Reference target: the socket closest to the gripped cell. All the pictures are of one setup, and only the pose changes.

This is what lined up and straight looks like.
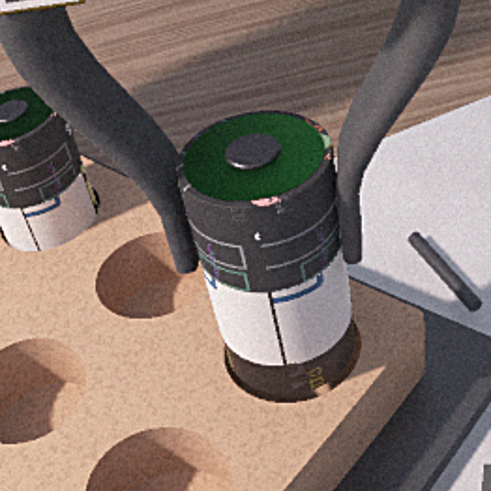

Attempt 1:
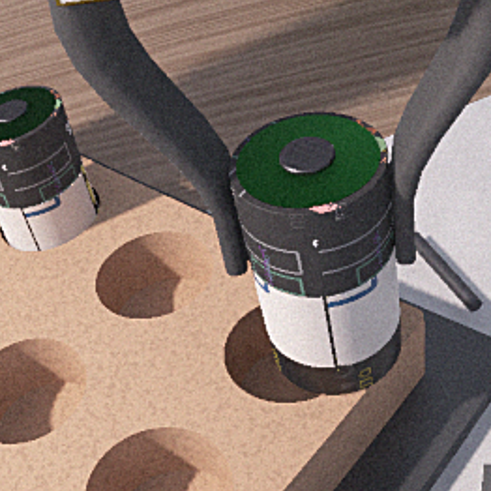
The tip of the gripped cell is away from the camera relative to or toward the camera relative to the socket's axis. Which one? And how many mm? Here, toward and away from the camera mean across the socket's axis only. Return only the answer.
toward, 2 mm
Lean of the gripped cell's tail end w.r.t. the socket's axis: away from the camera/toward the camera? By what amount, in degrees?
toward, 2°
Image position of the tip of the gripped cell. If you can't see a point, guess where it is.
x=337, y=343
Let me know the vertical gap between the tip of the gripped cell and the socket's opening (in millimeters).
1 mm

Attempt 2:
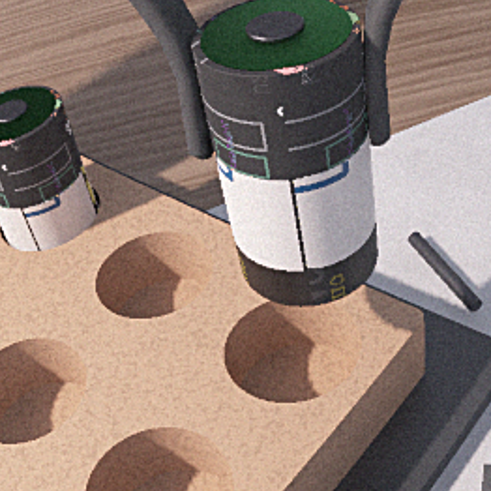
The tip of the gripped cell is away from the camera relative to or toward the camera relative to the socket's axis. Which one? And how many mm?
away, 4 mm
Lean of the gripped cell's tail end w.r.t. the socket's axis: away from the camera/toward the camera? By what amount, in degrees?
0°
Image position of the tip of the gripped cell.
x=309, y=256
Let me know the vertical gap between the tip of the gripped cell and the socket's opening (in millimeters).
27 mm
